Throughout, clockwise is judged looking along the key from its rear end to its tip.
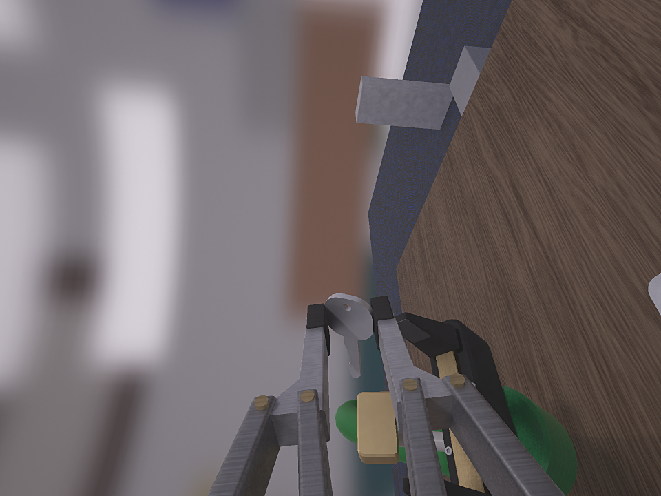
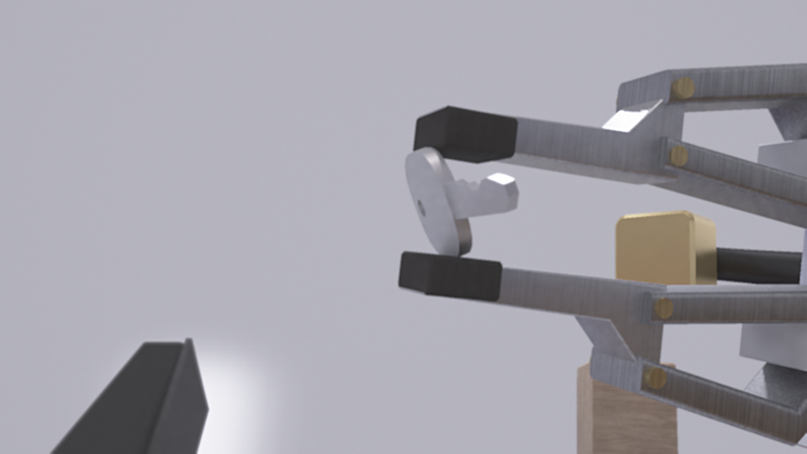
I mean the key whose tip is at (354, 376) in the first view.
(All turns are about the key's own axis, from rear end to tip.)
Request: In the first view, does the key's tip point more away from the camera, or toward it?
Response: away

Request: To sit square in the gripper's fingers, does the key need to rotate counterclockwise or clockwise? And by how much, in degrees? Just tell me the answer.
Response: counterclockwise, 27.0°

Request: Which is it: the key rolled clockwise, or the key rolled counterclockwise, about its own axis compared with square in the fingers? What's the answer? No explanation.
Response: clockwise
